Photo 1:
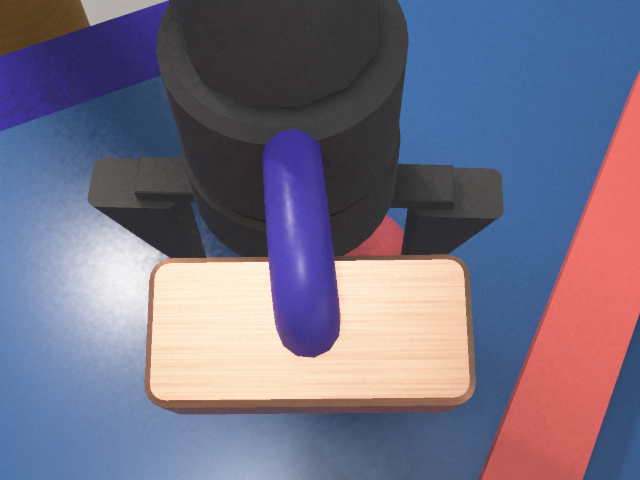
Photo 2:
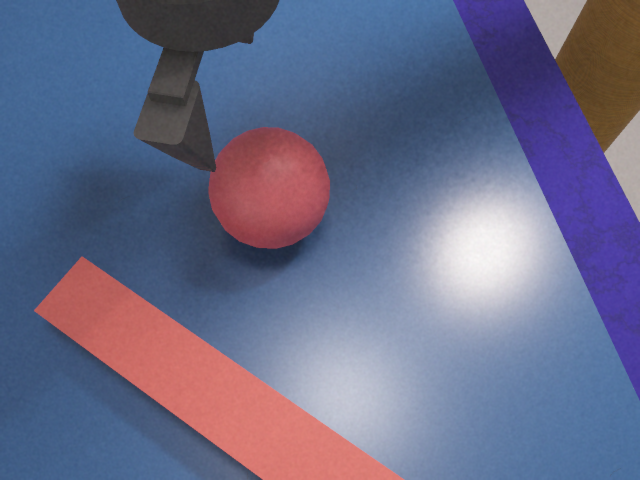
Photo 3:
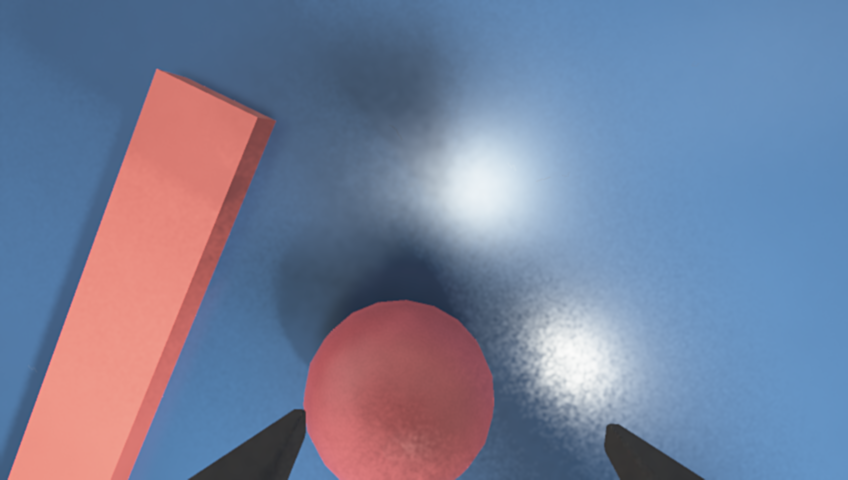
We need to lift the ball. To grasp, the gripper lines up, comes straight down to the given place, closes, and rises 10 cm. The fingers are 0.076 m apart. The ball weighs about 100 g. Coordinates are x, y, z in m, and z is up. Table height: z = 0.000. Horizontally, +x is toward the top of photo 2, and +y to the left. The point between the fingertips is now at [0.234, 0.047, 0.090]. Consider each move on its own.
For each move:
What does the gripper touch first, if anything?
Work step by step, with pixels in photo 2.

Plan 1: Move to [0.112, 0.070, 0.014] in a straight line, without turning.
Path of the gripper's tip: [227, 101] to [191, 373]
Height above the table: 0.090 m to 0.014 m
After 0.054 m, a finger hits the ball at [236, 144].
Answer: The ball

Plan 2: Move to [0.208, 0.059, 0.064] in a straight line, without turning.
Path of the gripper's tip: [227, 101] to [209, 171]
Height above the table: 0.090 m to 0.064 m
Nothing is in the way.
Answer: Nothing

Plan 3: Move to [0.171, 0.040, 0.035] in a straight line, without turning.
Path of the gripper's tip: [227, 101] to [247, 257]
Height above the table: 0.090 m to 0.035 m
After 0.046 m, a finger hits the ball at [259, 131].
Answer: The ball

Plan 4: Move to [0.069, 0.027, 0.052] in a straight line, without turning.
Path of the gripper's tip: [227, 101] to [262, 455]
Height above the table: 0.090 m to 0.052 m
Nothing is in the way.
Answer: Nothing
